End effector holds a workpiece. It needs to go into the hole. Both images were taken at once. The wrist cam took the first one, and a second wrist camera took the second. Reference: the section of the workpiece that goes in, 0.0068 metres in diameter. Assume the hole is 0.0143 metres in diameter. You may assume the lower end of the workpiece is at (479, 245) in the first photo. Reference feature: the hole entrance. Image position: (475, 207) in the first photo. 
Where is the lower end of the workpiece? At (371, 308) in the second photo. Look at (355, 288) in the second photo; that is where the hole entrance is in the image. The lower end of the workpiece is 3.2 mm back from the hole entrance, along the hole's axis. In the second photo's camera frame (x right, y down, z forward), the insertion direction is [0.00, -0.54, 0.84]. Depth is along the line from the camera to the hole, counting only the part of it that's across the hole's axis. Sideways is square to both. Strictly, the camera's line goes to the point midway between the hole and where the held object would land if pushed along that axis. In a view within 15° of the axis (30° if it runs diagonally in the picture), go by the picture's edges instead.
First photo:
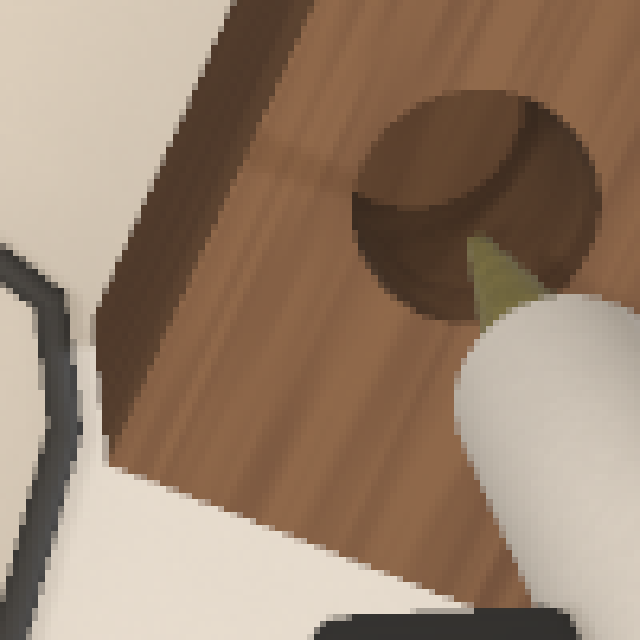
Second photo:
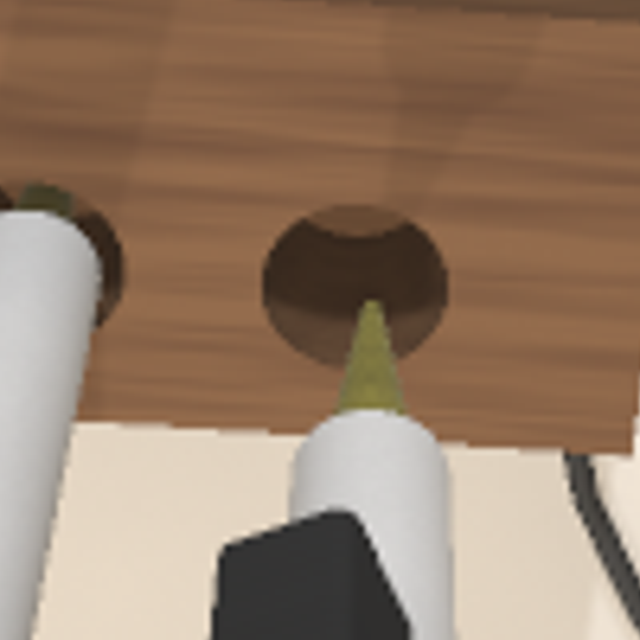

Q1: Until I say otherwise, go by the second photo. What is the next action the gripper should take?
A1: It's lined up and straight, so push it straight in.
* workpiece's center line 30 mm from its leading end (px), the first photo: (599, 458)
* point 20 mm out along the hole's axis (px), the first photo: (548, 330)
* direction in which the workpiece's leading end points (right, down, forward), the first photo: [0.05, -0.21, 0.98]
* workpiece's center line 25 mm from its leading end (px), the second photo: (370, 492)
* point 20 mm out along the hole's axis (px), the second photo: (352, 427)
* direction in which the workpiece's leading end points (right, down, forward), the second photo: [0.00, -0.54, 0.84]
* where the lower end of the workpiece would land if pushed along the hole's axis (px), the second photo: (371, 287)
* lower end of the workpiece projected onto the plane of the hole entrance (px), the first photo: (468, 228)
